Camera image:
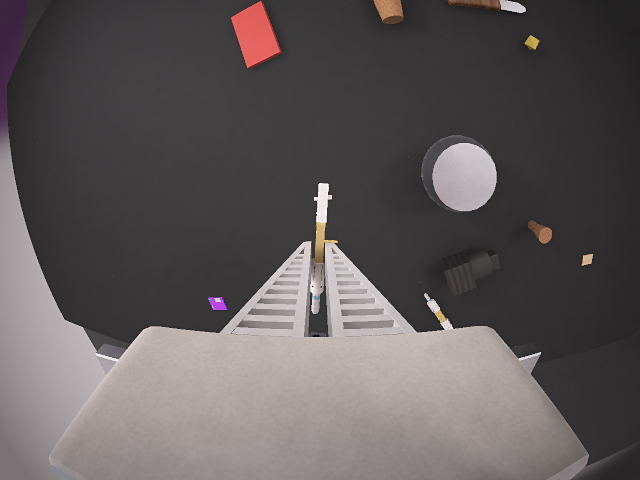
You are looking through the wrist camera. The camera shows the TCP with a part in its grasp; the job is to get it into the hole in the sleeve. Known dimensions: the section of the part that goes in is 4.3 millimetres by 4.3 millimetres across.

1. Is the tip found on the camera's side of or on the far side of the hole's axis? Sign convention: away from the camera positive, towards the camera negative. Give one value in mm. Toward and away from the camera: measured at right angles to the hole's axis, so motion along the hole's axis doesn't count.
+9.8

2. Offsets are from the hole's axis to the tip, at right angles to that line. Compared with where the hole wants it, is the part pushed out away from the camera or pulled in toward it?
Pushed out

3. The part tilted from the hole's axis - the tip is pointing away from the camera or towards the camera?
towards

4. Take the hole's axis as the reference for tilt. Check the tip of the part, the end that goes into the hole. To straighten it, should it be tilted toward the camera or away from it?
Away from it
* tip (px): (315, 312)
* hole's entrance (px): (316, 336)
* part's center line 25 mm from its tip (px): (317, 272)
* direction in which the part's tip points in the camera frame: [-0.06, 0.97, 0.22]
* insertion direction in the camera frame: [0.02, 0.95, 0.30]
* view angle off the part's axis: 62°

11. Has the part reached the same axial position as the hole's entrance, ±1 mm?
no
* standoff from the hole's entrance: 9.9 mm
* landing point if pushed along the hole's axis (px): (315, 326)
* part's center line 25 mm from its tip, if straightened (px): (313, 273)
